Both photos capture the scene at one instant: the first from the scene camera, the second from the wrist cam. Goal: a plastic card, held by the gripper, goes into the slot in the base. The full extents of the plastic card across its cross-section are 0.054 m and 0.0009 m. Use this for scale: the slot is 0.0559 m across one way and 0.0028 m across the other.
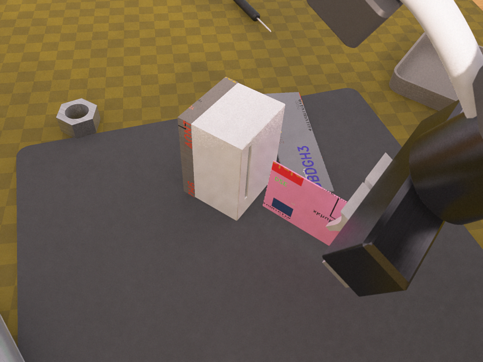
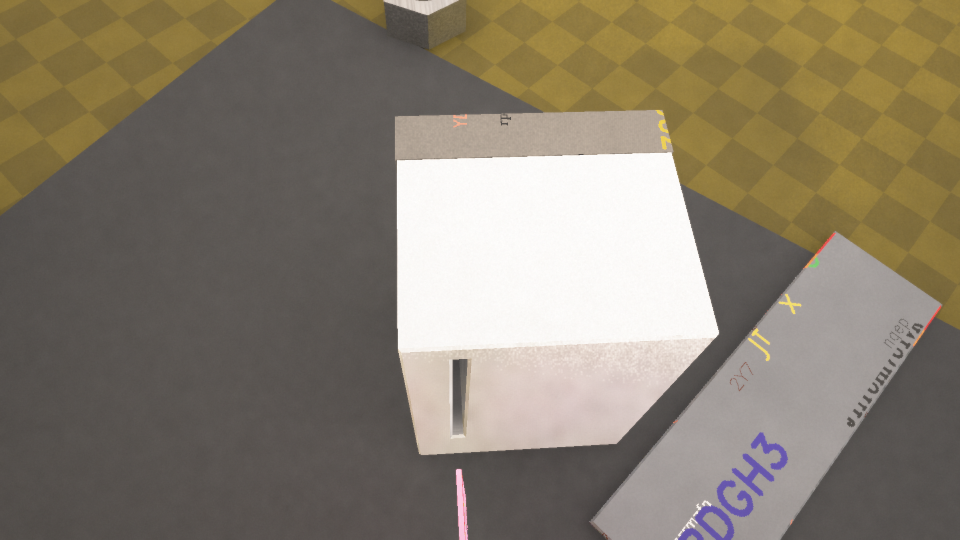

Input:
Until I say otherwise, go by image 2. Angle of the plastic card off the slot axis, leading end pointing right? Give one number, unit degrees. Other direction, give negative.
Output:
0
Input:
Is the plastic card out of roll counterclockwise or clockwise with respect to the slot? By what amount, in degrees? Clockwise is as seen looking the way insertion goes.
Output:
2° counterclockwise
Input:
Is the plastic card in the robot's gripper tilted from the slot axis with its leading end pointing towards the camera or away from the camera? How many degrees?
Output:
4° towards
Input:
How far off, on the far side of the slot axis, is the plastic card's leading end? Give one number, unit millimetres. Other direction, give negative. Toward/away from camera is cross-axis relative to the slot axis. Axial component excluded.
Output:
-0.2
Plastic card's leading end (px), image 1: [267, 184]
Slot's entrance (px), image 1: [248, 173]
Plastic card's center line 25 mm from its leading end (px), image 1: [298, 202]
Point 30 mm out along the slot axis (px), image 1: [283, 192]
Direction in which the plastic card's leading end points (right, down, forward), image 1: [-0.83, -0.49, 0.27]
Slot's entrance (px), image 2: [459, 405]
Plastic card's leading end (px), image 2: [461, 485]
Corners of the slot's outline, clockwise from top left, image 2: [452, 360], [468, 360], [463, 437], [452, 437]
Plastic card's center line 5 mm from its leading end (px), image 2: [463, 510]
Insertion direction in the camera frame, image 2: [-0.07, -0.88, 0.48]
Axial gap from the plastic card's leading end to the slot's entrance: 16.9 mm
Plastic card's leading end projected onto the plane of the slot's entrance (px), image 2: [457, 405]
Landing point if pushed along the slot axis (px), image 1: [247, 174]
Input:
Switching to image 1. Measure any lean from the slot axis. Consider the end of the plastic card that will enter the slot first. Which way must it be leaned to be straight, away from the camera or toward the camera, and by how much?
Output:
Away from the camera, 4°
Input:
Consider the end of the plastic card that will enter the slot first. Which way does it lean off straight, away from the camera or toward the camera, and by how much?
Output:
Toward the camera, 4°
